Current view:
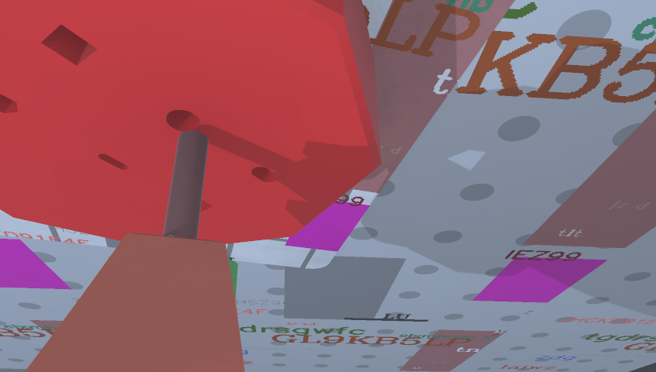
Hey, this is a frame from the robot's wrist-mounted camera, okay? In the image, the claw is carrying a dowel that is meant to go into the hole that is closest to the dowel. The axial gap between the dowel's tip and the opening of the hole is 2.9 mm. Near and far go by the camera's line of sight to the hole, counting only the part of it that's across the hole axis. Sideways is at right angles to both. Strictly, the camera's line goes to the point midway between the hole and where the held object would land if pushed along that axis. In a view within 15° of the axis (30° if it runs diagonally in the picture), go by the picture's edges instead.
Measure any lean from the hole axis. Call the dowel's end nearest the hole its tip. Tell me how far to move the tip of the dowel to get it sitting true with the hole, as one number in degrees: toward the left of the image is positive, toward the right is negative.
-2°
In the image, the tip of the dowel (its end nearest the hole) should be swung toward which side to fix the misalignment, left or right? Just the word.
right
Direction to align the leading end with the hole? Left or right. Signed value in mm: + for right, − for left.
-2.9
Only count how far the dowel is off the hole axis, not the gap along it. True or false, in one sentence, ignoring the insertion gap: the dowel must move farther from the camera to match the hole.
False, it must not move farther from the camera.
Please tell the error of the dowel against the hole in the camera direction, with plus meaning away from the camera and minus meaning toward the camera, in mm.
+1.5 mm
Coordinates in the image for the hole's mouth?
[183, 121]
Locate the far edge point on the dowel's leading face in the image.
[192, 145]
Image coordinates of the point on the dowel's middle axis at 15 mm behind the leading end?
[185, 196]
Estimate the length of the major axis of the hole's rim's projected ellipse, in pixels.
36 px
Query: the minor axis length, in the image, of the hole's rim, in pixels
21 px
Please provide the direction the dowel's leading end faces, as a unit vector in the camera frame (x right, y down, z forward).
[-0.04, -0.85, 0.53]
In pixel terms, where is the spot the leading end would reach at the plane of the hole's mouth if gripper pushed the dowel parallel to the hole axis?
[195, 128]
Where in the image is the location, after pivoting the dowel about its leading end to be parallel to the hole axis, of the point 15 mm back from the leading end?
[183, 195]
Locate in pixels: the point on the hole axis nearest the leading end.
[181, 131]
